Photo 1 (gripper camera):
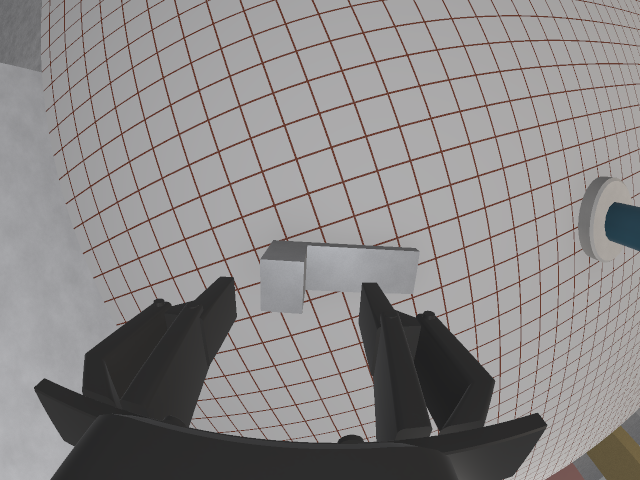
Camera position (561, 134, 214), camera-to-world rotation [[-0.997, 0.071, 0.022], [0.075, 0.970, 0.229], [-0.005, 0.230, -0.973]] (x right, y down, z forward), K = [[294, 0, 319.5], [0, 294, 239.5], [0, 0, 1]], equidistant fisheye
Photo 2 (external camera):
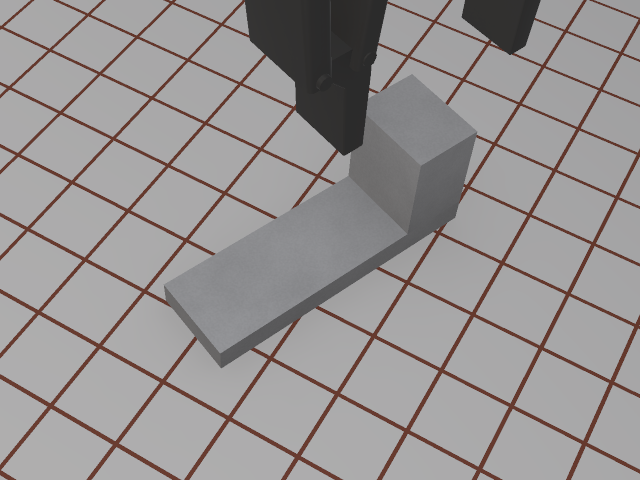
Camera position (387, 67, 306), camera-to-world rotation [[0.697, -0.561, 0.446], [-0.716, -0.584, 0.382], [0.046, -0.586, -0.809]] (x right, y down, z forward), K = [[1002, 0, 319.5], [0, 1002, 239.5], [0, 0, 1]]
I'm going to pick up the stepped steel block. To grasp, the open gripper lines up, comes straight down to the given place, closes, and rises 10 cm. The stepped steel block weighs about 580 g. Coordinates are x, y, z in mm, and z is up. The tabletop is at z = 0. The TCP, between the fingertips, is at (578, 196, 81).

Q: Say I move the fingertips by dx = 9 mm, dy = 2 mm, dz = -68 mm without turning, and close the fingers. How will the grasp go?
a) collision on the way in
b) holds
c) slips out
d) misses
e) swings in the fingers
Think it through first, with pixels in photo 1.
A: Open fingertips: (249, 263) and (336, 266)
Their height above the table: 13 mm
Way in: clear.
The fingers overlap it by 36 mm from their tips.
Width at the pads: 26 mm
Once gripped, the pads press on it head-on.
Weight: about 580 g
Center of mass: (318, 271), 22 mm horizontally from the middle of where it's gripped
The pads can hold that.
Answer: b
